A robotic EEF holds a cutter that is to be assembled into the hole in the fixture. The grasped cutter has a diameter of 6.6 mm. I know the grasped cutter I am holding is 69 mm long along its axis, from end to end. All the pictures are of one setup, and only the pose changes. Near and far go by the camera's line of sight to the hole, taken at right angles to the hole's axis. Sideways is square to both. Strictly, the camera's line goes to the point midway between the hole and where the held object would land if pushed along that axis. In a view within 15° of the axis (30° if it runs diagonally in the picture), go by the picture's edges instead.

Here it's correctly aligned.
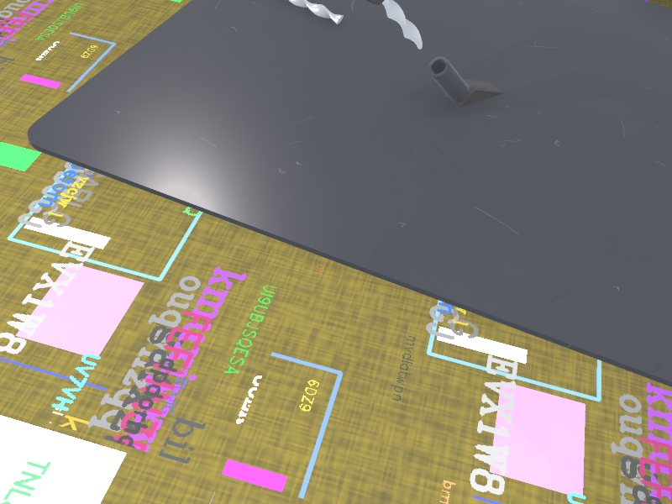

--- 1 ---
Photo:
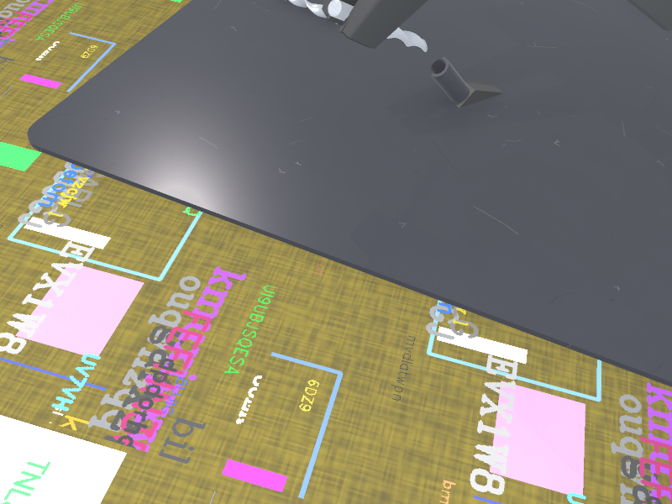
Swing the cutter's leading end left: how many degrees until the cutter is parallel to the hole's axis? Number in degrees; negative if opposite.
+14.6
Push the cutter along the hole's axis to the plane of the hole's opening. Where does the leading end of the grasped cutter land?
[437, 62]

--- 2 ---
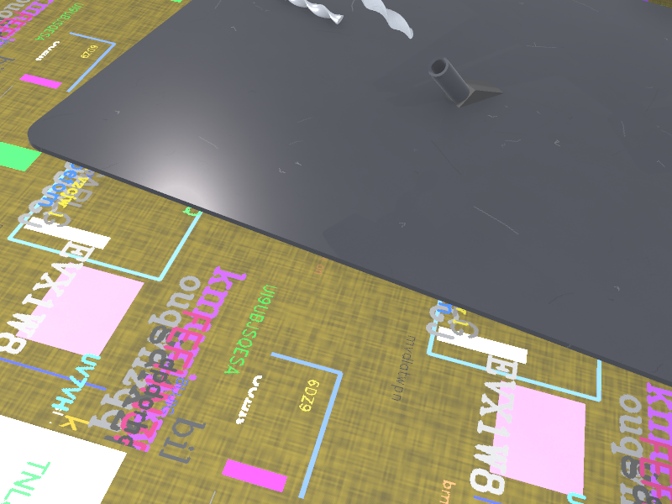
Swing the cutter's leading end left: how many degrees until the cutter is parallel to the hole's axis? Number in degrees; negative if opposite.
+8.8
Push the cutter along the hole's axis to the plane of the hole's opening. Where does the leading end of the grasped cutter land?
[434, 63]
